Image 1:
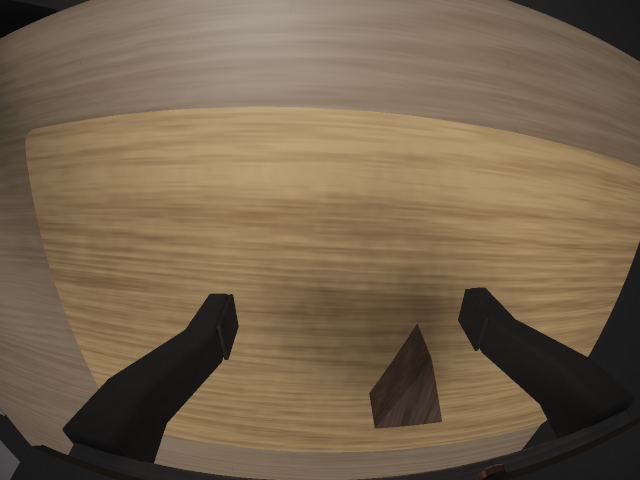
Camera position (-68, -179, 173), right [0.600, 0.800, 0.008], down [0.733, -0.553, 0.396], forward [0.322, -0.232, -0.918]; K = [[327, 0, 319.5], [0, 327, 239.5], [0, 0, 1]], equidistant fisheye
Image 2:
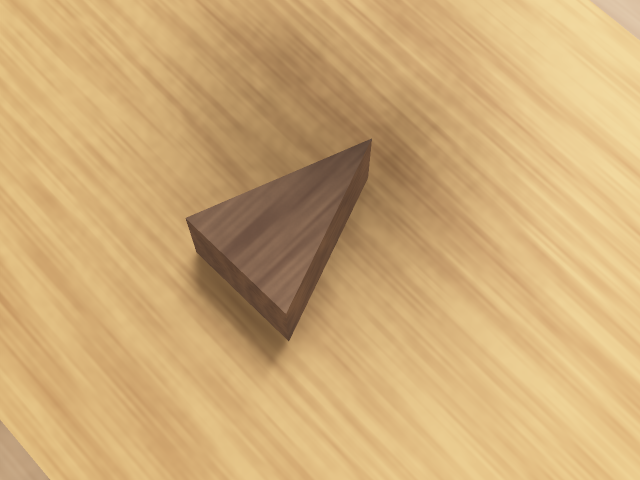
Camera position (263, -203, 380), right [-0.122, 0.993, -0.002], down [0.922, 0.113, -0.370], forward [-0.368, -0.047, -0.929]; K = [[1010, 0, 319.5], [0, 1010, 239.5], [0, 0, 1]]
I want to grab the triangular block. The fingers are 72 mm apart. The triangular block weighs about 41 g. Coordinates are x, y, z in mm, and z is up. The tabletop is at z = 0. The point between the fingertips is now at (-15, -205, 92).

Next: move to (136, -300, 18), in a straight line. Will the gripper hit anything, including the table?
Yes

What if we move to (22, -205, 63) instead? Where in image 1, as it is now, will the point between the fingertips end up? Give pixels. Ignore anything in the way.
(393, 325)

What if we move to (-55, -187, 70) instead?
(321, 157)

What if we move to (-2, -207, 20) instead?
(349, 246)

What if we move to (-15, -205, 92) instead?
(352, 310)

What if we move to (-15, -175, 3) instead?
(381, 184)

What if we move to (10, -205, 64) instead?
(379, 308)

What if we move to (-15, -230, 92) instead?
(289, 346)

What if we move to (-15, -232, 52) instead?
(292, 287)
